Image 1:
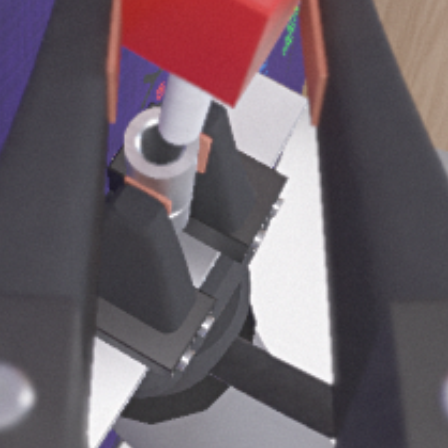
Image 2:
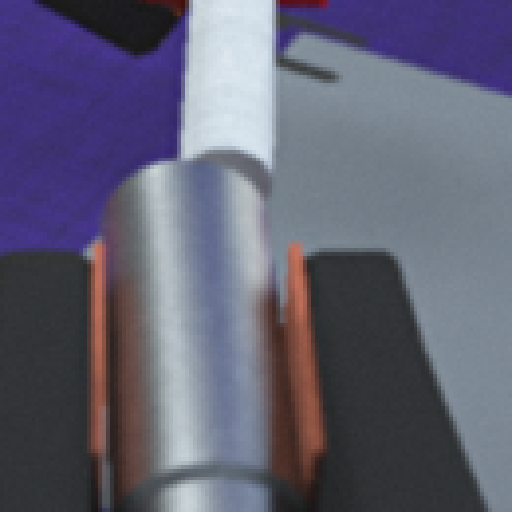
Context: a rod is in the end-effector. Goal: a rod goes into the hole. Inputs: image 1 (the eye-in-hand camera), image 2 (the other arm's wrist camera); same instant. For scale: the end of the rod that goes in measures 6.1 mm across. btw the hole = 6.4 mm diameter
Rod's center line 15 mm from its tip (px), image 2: (230, 47)
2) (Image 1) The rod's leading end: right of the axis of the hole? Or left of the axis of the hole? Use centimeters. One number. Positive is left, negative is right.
-0.24
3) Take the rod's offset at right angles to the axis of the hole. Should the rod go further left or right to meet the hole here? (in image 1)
left
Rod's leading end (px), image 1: (179, 124)
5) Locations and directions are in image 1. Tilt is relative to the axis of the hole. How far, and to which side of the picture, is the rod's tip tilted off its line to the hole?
4° to the left
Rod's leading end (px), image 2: (225, 183)
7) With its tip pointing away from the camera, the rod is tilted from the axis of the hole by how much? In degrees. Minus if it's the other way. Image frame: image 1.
-4
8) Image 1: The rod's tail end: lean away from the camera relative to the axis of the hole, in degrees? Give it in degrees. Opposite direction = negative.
4
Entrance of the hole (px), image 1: (161, 142)
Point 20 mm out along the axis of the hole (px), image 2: (168, 50)
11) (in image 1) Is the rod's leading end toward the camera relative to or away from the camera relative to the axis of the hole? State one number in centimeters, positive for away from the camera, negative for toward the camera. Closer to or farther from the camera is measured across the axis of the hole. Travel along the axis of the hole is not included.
0.19
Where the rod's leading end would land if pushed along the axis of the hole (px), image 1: (179, 130)
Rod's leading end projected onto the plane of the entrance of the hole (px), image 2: (228, 211)
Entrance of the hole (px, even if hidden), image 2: (183, 227)
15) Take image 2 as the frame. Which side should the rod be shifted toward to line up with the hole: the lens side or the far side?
the far side
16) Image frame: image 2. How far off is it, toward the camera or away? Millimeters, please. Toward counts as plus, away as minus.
+0.9 mm
